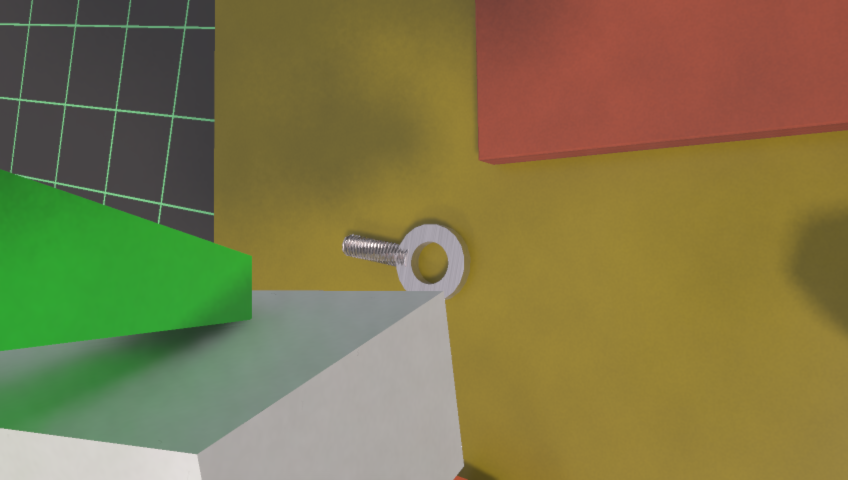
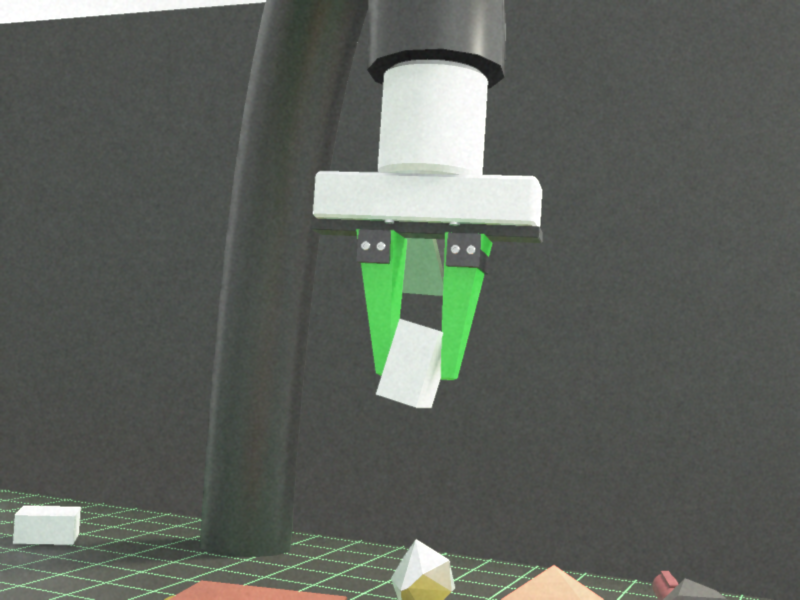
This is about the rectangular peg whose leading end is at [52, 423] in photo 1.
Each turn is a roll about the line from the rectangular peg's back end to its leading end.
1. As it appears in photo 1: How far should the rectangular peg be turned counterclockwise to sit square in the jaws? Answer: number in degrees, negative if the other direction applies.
-14
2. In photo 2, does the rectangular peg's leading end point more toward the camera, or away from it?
Toward
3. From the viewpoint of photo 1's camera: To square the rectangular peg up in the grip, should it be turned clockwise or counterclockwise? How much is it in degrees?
Clockwise, 14°
